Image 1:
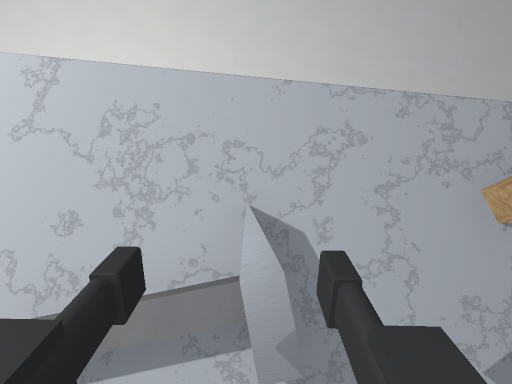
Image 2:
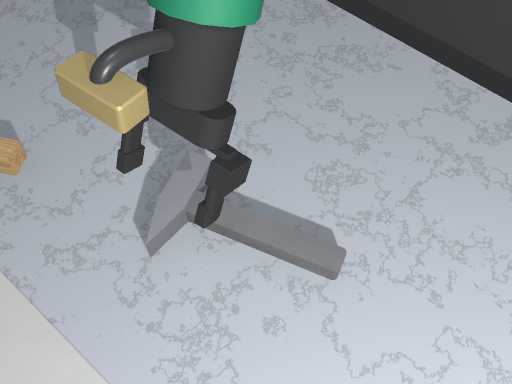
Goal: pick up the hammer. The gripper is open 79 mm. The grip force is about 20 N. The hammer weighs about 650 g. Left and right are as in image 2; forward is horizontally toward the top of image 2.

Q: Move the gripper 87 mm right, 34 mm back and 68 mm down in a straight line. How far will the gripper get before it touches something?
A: About 96 mm
